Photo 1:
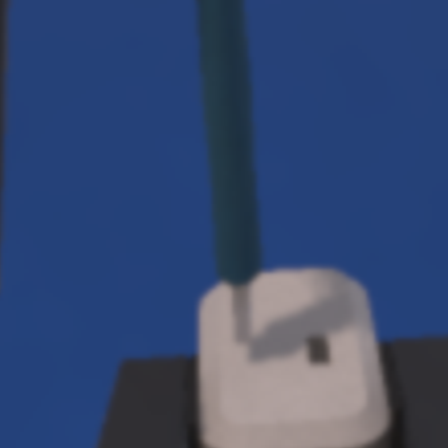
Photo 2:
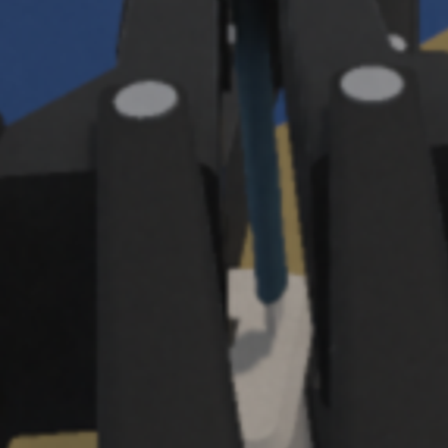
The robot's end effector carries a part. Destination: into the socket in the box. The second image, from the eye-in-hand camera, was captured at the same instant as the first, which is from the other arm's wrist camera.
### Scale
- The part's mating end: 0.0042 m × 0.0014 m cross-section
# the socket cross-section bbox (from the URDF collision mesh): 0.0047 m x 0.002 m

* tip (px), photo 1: (244, 331)
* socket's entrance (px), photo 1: (318, 350)
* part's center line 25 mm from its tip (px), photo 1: (225, 66)
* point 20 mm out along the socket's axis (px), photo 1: (306, 142)
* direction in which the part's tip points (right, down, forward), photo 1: [0.05, 0.91, 0.41]
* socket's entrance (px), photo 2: (229, 332)
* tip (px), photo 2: (275, 323)
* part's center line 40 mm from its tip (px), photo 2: (253, 63)
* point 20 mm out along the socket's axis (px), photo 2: (217, 211)
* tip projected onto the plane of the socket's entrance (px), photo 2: (276, 337)
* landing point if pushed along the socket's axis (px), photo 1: (245, 355)
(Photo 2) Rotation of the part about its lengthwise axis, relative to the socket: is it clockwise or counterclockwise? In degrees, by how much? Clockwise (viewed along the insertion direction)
Hard to tell from this view: somewhere between 21 degrees clockwise and 7 degrees counterclockwise. A closer look or another angle would help.
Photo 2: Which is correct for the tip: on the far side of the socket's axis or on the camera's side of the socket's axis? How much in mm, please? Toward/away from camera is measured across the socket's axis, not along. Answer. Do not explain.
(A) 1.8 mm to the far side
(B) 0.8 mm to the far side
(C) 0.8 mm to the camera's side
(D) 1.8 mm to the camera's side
D
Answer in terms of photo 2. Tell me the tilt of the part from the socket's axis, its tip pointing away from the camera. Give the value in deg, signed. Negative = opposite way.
-1
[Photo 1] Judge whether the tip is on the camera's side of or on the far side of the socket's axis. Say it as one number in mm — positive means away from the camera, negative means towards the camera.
0.0
